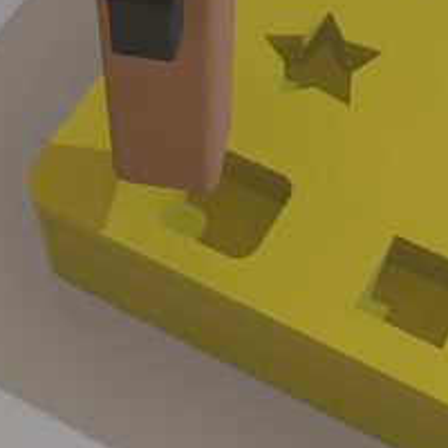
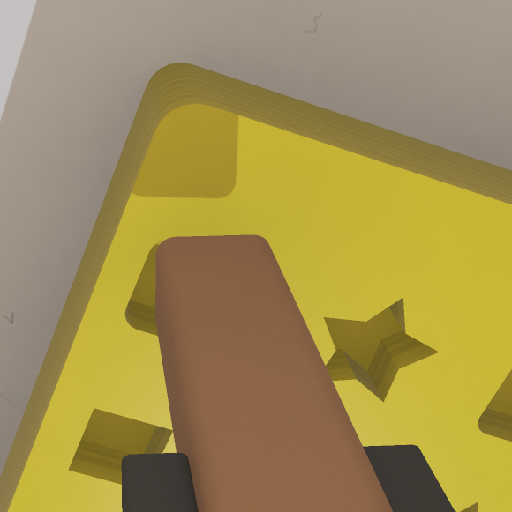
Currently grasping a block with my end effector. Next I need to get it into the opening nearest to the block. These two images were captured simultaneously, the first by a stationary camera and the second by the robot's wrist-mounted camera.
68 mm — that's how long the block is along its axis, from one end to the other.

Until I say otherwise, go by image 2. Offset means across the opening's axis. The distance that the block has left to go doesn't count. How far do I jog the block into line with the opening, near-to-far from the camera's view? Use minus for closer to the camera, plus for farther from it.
+9.9 mm

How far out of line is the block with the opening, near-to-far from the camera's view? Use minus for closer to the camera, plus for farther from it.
-9.9 mm

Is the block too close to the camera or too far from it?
Too close

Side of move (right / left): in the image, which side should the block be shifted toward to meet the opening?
Left

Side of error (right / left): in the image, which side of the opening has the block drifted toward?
Right

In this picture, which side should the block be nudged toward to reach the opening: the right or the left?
It should be nudged toward the left.

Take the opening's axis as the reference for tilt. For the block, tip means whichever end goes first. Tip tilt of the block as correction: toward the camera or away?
As correction, the tip should be tilted 2° away from the camera.

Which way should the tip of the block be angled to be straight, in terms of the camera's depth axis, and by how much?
Away from the camera, 2°

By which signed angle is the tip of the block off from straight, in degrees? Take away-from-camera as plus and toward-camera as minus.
-2°

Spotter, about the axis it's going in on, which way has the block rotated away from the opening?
Counterclockwise

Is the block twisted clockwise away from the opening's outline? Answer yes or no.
No

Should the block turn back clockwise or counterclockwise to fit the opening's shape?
clockwise
